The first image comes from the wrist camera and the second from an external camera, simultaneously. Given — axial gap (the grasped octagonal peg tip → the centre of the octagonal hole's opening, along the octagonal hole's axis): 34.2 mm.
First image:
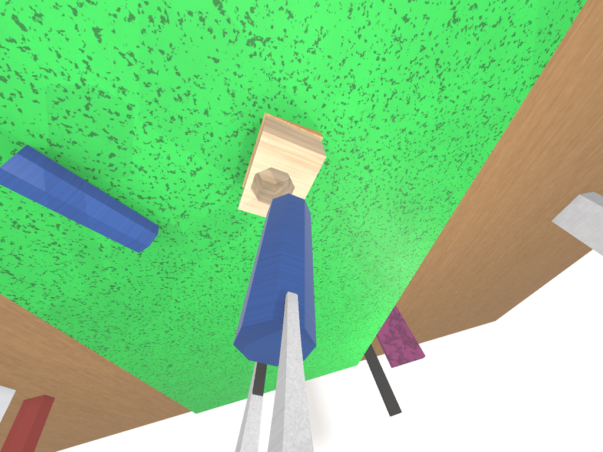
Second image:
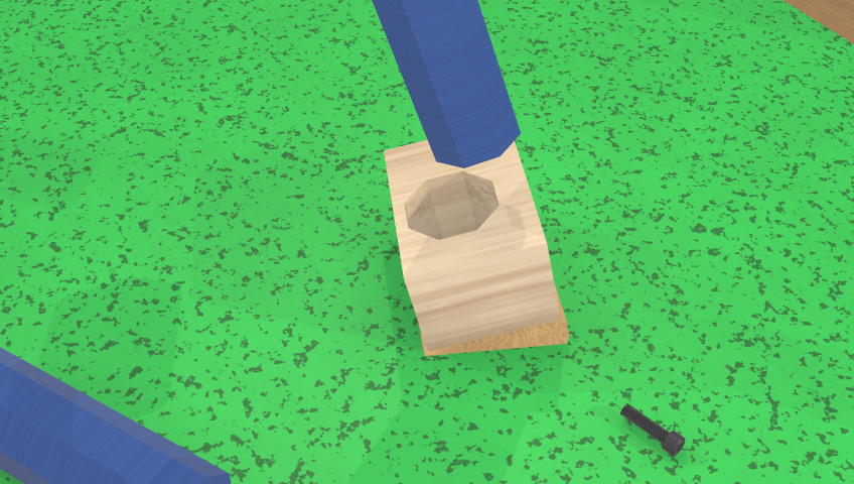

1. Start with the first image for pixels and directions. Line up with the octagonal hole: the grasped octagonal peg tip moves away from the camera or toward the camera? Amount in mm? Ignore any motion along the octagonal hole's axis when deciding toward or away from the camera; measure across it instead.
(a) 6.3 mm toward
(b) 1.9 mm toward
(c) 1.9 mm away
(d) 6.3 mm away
a
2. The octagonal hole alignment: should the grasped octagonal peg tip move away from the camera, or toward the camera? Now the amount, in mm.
6.3 mm toward
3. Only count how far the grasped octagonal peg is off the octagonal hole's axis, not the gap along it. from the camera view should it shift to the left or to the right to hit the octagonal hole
to the left
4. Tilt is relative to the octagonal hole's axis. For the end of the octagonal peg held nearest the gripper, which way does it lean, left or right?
left
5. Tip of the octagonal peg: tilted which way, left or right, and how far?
4° to the right
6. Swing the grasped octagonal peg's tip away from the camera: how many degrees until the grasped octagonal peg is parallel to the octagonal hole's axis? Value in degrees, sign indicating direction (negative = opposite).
-5
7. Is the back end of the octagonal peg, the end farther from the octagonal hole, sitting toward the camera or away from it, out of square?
Toward the camera
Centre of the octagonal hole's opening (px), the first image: (272, 187)
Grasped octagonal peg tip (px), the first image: (289, 213)
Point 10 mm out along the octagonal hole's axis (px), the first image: (272, 192)
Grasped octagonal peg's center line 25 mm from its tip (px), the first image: (287, 228)
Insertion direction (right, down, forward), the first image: [-0.05, -0.63, 0.77]
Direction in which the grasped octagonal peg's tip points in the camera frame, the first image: [0.01, -0.55, 0.83]
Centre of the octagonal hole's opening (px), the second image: (450, 204)
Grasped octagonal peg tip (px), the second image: (475, 137)
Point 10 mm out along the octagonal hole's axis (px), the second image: (446, 188)
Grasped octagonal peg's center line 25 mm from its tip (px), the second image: (458, 90)
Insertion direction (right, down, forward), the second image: [0.21, 0.70, 0.68]
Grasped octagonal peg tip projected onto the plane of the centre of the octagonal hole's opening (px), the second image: (489, 195)
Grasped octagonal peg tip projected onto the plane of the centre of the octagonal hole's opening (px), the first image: (288, 193)
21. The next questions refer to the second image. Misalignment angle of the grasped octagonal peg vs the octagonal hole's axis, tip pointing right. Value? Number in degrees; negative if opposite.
6
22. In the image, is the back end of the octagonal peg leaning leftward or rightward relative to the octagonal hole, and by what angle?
Leftward, 6°
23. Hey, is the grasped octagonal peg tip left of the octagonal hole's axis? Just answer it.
No
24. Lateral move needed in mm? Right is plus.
-17.8 mm
